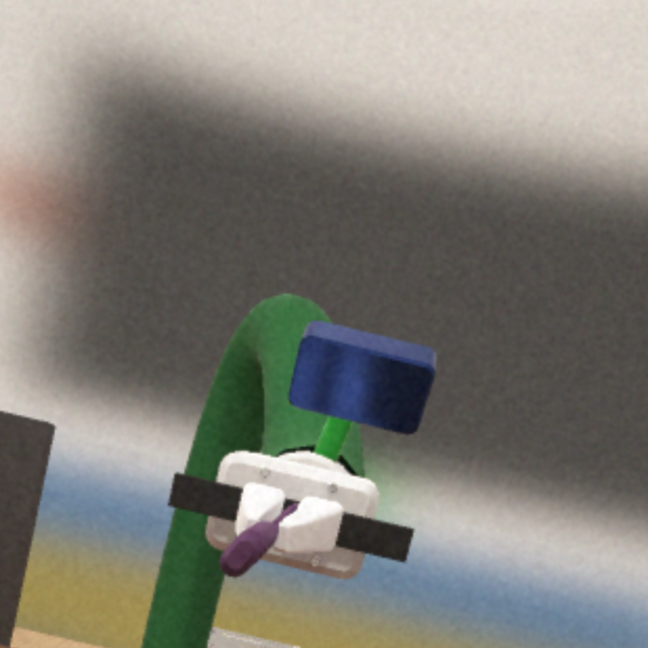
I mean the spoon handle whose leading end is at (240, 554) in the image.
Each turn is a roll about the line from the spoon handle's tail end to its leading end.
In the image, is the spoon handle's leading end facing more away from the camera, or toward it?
Toward

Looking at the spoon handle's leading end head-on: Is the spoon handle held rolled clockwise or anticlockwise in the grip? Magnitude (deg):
Clockwise, 27°

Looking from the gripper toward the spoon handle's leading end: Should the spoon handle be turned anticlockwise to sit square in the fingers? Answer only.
No

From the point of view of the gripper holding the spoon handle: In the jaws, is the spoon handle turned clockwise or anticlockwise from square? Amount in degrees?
Anticlockwise, 27°

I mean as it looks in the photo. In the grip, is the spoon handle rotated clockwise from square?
Yes
